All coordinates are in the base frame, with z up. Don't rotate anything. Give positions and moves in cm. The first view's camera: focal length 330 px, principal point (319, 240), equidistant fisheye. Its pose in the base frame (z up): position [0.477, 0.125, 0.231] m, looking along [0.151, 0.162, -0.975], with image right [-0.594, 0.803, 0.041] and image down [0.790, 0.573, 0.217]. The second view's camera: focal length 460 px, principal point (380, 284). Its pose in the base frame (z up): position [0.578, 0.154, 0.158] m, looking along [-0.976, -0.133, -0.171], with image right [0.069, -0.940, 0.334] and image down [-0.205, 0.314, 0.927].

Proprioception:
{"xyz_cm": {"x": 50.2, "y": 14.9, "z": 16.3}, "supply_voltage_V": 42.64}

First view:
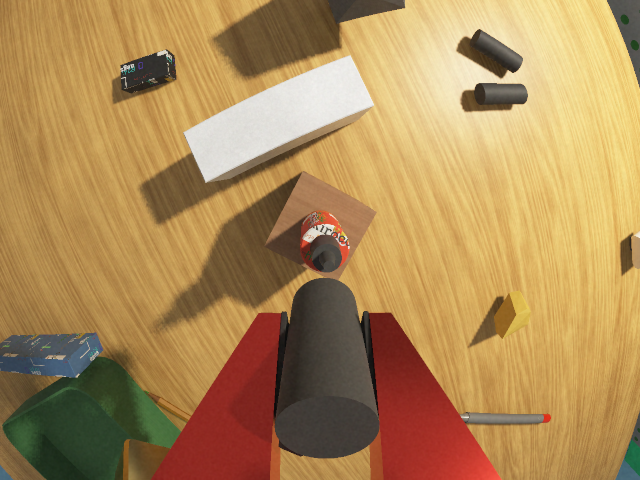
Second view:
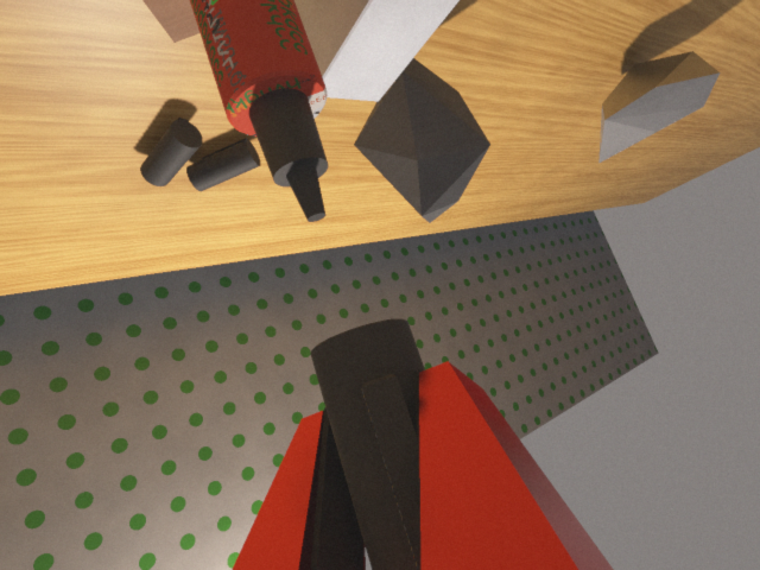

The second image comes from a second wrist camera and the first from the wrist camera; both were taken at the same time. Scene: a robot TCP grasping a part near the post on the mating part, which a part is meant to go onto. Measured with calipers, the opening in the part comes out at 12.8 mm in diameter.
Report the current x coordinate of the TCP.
50.2

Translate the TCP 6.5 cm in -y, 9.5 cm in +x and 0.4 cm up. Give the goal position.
{"x": 59.7, "y": 8.4, "z": 16.7}
